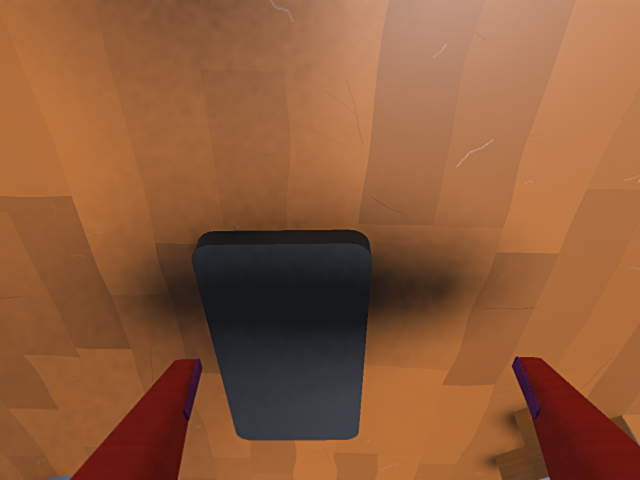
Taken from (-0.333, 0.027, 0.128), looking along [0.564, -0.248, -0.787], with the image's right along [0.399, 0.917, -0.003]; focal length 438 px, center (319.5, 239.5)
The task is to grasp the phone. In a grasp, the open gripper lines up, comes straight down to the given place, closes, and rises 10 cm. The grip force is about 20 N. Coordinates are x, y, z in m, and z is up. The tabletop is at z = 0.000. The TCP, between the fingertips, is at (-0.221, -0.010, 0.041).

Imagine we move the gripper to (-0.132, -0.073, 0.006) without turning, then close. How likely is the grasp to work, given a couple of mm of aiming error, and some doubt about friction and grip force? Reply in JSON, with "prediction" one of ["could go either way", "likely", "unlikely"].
{"prediction": "could go either way"}

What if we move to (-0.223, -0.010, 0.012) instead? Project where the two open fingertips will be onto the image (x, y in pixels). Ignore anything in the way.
(215, 294) and (485, 292)
